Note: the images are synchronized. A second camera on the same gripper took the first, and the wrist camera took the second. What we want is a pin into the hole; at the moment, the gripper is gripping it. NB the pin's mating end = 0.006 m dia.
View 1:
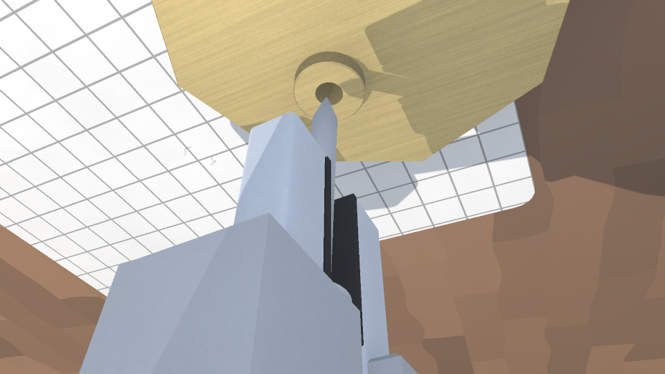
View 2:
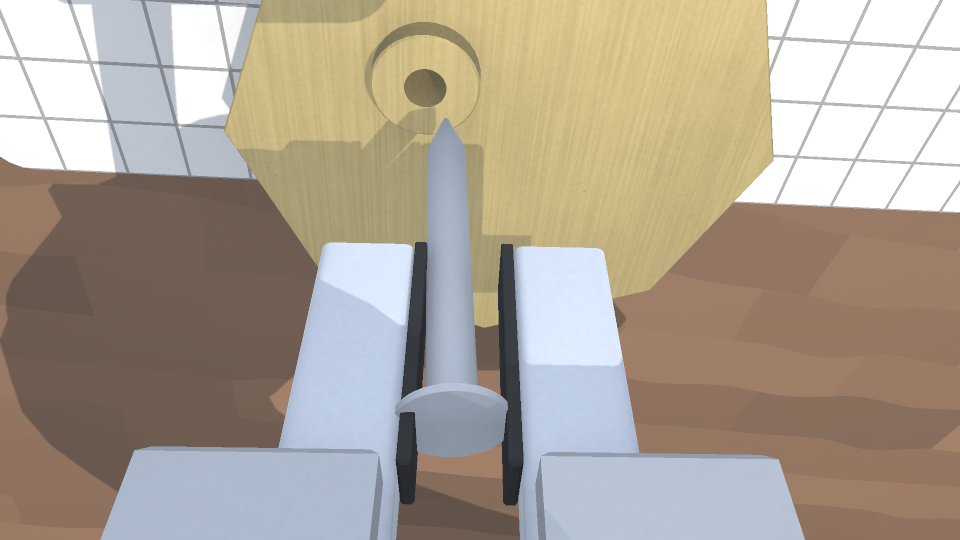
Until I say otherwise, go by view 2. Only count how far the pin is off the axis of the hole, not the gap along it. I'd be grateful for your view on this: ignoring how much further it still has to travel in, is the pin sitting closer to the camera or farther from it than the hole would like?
farther
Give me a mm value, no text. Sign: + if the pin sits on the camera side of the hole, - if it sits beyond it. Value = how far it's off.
-1
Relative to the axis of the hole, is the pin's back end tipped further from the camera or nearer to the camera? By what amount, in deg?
further, 1 degree
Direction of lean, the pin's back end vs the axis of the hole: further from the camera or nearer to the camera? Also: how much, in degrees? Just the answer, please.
further, 1 degree
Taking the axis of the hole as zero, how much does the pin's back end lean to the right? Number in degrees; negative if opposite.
+2
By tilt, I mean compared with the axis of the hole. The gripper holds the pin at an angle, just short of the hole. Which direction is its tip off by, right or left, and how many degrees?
Left, 2 degrees
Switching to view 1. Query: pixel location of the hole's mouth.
(329, 94)
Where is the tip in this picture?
(326, 98)
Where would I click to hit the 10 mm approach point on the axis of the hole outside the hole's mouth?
(327, 117)
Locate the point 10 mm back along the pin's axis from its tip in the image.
(324, 123)
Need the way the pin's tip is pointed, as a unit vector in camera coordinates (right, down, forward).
[0.03, -0.70, 0.72]
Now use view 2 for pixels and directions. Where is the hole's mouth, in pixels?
(425, 88)
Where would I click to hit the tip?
(445, 120)
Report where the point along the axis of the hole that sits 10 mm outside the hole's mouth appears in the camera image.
(422, 119)
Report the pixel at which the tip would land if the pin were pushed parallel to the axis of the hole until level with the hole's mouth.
(446, 96)
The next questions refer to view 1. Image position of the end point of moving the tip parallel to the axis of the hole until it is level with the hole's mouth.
(327, 81)
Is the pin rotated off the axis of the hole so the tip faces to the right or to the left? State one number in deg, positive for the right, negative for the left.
0
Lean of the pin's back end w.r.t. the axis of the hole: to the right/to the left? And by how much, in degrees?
0 degrees
